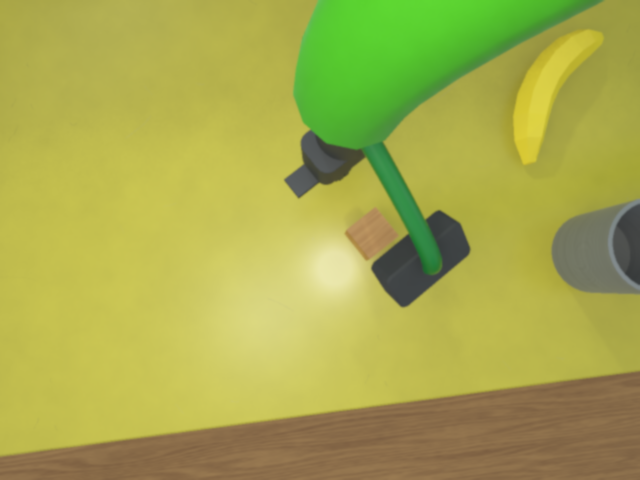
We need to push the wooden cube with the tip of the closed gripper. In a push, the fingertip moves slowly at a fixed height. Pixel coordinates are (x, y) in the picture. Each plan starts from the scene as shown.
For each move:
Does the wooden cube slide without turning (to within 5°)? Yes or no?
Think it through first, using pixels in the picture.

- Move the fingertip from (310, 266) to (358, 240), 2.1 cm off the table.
Center of mass: (370, 234)
The line of the push goes through the center of mass.
That leaves almost no lever to turn it.
Answer: Yes

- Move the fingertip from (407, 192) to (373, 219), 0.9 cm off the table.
Center of mass: (370, 234)
Looking along the push, its line passes 1.0 cm right of the center of mass.
Pushing on the right turns it counterclockwise.
Answer: No

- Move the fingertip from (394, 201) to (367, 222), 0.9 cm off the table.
Center of mass: (370, 234)
Looking along the push, its line passes 1.1 cm right of the center of mass.
Pushing on the right turns it counterclockwise.
Answer: No

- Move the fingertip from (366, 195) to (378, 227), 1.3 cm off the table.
Center of mass: (370, 234)
Looking along the push, its line passes 1.0 cm left of the center of mass.
Pushing on the left turns it clockwise.
Answer: No

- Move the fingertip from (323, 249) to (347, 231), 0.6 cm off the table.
Center of mass: (370, 234)
Looking along the push, its line passes 1.7 cm left of the center of mass.
Pushing on the left turns it clockwise.
Answer: No

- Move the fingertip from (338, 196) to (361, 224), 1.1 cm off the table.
Center of mass: (370, 234)
The line of the push goes through the center of mass.
That leaves almost no lever to turn it.
Answer: Yes

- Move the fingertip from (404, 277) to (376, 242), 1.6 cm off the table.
Center of mass: (370, 234)
The line of the push goes through the center of mass.
That leaves almost no lever to turn it.
Answer: Yes

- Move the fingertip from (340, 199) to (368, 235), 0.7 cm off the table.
Center of mass: (370, 234)
The line of the push goes through the center of mass.
That leaves almost no lever to turn it.
Answer: Yes
